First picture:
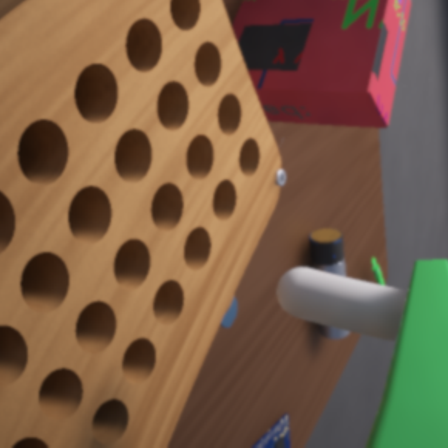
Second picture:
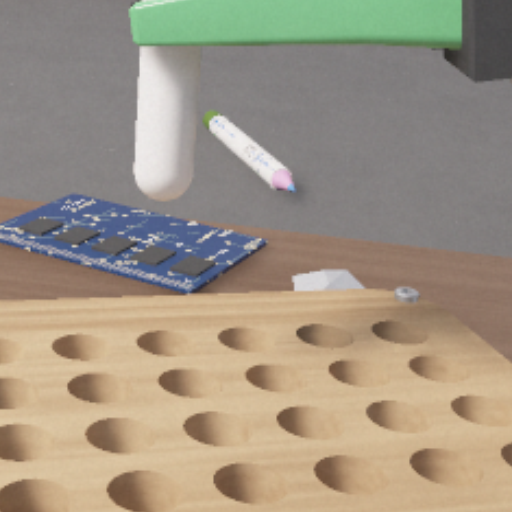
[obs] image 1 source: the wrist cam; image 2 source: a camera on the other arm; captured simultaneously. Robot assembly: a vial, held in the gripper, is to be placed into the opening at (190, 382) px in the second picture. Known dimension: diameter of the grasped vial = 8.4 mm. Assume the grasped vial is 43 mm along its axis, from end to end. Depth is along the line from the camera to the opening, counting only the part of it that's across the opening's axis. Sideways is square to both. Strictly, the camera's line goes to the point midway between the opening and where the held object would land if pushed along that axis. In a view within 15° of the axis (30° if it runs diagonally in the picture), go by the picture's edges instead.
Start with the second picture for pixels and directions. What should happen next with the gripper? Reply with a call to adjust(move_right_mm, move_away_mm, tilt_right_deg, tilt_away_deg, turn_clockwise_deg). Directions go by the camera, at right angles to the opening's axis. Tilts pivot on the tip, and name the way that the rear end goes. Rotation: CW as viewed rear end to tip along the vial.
adjust(6.4, -2.4, 1, -7, 0)
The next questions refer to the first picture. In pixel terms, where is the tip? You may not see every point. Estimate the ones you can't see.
[279, 286]
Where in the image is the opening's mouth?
[132, 264]
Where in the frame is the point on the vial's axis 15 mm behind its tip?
[367, 309]
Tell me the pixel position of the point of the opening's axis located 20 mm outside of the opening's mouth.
[219, 291]
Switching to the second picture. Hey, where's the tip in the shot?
[162, 199]
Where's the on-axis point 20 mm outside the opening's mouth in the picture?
[202, 257]
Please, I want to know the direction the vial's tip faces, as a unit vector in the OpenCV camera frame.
[-0.05, 0.95, 0.30]
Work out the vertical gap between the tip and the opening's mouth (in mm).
27 mm
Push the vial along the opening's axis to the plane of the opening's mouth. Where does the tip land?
[148, 371]
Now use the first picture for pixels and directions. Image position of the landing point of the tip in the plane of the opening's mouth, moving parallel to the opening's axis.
[157, 254]
